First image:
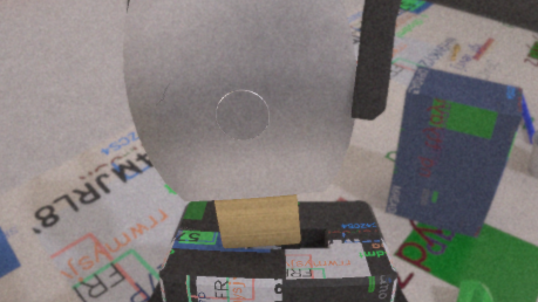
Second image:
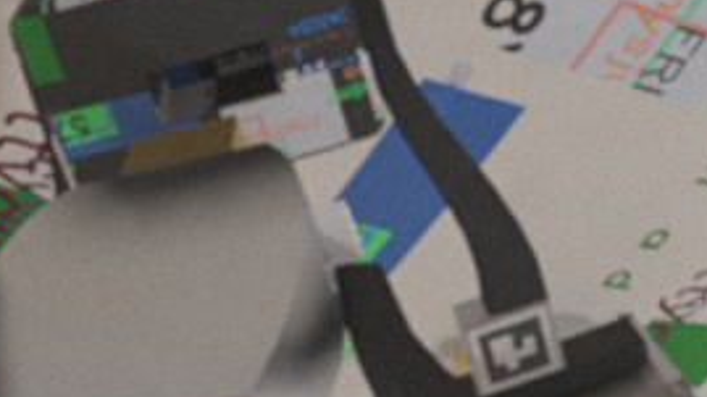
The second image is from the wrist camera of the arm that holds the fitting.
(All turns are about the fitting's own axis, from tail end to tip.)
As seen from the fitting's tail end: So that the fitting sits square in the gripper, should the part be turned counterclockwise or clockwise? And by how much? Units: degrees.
clockwise, 20.7°
